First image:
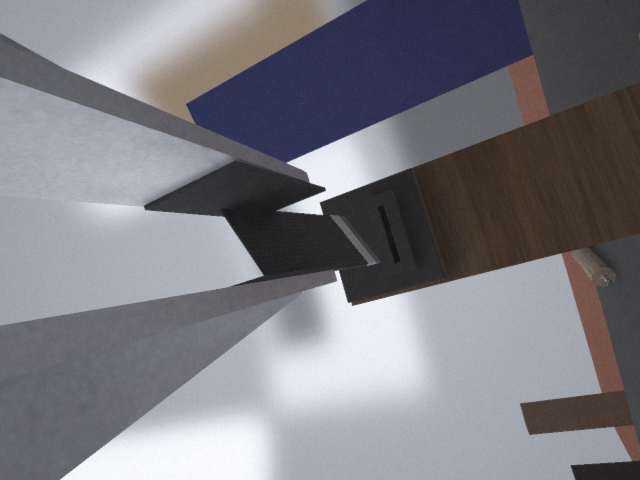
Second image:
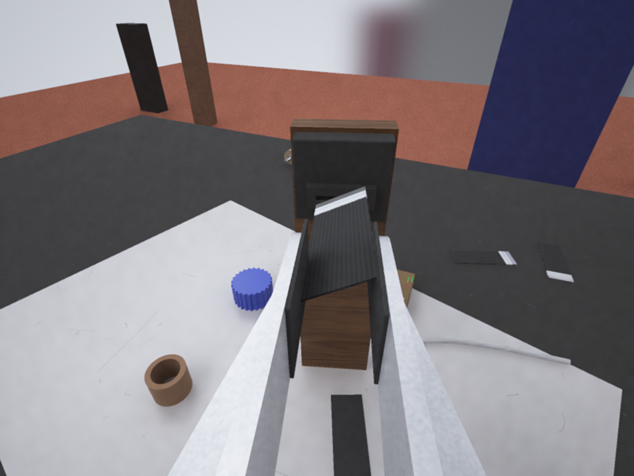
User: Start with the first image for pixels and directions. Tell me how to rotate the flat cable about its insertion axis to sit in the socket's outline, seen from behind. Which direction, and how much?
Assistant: Clockwise, 24 degrees
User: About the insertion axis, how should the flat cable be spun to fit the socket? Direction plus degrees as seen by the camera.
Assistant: CW 24°
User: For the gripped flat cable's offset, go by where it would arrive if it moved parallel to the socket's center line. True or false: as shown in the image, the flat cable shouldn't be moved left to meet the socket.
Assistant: True
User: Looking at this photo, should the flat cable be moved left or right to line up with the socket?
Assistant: It should be moved right.
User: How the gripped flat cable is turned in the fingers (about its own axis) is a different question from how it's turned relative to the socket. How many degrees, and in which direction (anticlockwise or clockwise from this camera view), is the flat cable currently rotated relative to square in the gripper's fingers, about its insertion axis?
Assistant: 24°, anticlockwise
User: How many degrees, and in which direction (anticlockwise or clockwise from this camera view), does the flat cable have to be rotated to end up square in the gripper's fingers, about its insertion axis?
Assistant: 24°, clockwise
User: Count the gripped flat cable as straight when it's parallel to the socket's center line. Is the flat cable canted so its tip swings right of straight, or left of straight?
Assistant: Right
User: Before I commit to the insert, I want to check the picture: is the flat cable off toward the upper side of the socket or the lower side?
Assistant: It's off toward the lower side in the picture.
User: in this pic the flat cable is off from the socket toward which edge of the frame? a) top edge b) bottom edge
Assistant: b
